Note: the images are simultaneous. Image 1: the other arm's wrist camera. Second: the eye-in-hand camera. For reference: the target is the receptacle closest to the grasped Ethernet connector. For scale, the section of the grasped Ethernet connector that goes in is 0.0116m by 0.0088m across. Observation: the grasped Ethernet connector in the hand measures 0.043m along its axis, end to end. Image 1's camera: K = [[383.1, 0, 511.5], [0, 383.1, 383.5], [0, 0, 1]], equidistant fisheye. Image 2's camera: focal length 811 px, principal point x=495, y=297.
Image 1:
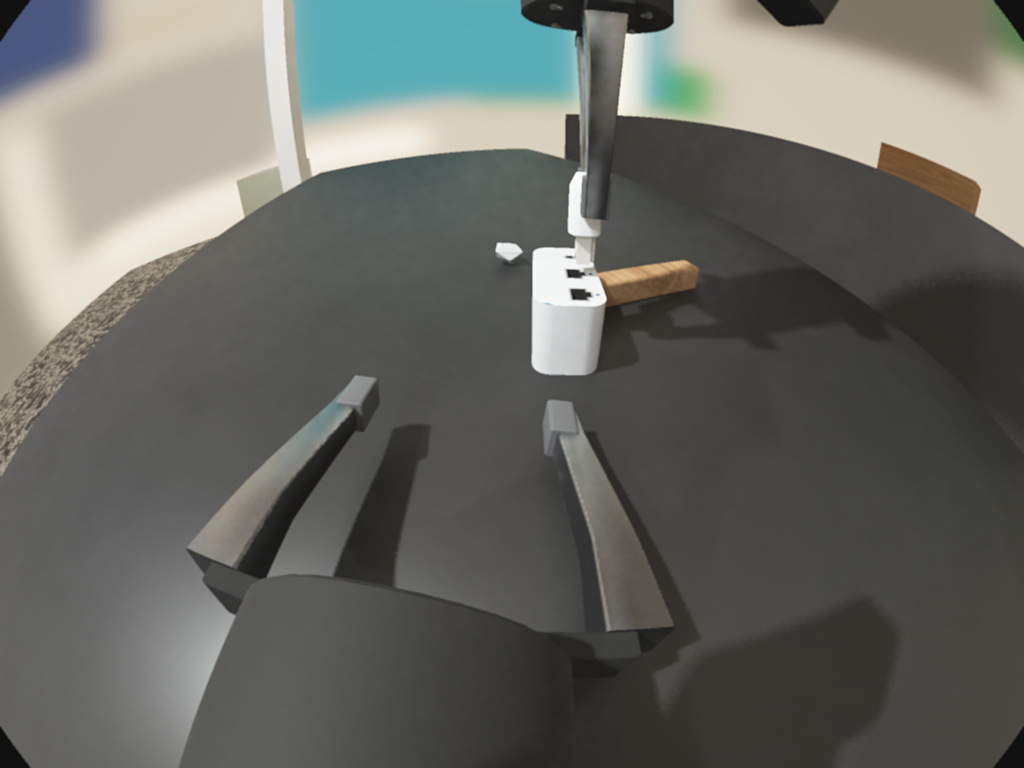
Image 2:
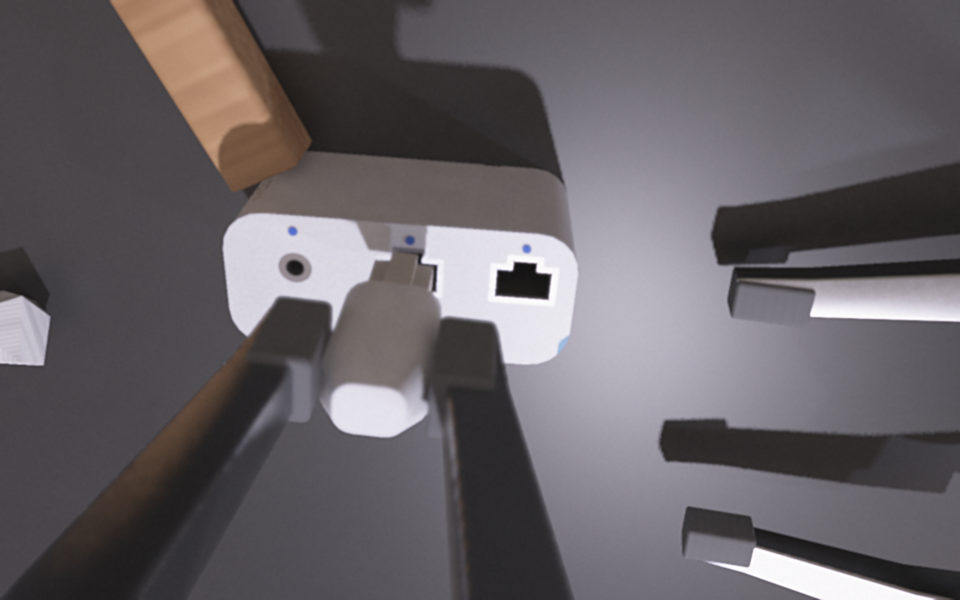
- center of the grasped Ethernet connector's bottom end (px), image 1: x=581, y=260
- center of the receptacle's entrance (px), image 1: x=573, y=273
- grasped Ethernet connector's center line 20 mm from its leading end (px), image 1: x=584, y=221
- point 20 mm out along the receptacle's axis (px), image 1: x=576, y=235
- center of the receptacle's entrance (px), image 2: x=409, y=276
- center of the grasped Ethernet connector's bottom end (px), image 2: x=403, y=276
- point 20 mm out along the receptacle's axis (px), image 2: x=397, y=327
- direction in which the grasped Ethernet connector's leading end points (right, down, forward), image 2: [0.02, -0.50, 0.86]
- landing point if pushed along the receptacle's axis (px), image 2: x=407, y=260
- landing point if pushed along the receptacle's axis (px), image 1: x=580, y=273

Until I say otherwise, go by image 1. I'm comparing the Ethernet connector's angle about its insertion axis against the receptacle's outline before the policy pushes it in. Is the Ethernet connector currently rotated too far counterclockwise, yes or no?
No.

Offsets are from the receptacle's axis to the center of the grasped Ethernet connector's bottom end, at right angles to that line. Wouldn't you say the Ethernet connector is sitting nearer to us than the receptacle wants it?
No

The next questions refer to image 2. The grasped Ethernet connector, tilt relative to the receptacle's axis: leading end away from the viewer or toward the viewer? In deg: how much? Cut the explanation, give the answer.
0°

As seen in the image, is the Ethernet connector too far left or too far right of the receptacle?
Too far left
